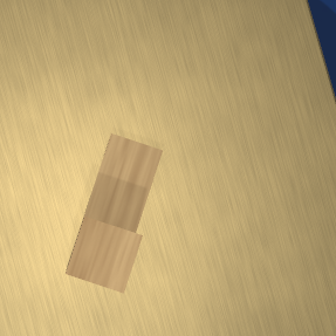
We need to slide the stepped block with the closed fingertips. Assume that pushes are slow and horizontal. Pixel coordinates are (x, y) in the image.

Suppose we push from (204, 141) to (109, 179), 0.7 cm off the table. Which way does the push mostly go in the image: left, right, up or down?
left

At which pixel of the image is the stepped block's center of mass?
(106, 238)

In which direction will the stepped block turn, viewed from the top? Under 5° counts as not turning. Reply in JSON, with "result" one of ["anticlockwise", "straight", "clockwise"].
{"result": "anticlockwise"}
